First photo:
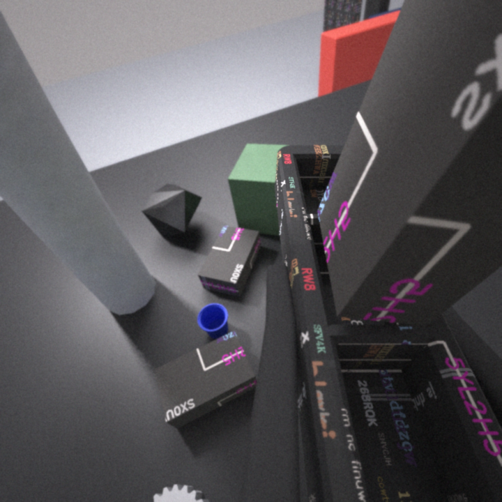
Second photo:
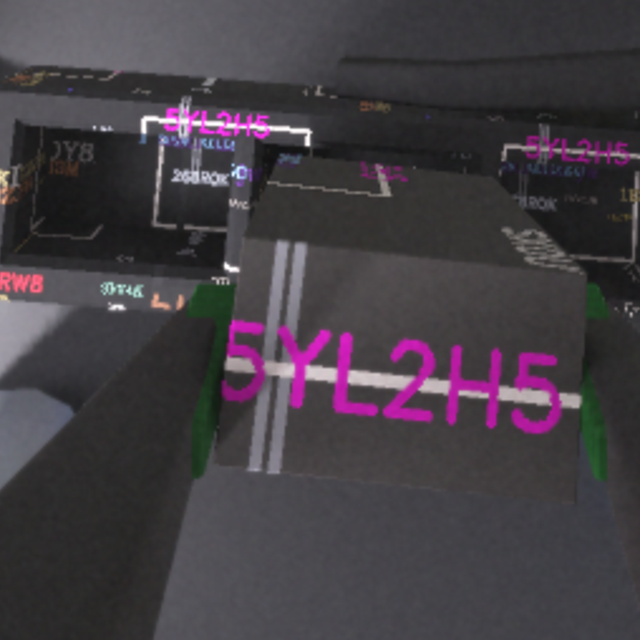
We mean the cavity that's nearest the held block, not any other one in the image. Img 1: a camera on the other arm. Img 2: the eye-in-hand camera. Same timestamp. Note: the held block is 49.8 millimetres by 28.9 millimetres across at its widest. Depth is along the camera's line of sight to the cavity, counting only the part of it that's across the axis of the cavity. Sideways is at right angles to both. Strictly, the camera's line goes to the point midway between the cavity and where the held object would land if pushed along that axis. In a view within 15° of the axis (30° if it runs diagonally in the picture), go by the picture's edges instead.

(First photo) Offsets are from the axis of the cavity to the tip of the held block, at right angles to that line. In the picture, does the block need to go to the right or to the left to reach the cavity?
It needs to go to the left.
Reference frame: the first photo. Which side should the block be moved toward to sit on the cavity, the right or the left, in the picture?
left
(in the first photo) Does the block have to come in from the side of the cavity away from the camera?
No
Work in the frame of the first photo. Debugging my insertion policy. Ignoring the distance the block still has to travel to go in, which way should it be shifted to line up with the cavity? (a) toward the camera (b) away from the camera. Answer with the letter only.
b
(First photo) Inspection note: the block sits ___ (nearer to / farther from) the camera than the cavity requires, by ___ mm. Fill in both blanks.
Nearer to, 4 mm
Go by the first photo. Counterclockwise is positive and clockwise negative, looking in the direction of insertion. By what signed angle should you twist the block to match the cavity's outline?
+2°
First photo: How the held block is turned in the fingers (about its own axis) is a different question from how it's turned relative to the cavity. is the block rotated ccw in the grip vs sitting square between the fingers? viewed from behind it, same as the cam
no
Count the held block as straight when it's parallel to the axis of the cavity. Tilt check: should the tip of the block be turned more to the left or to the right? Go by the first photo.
right
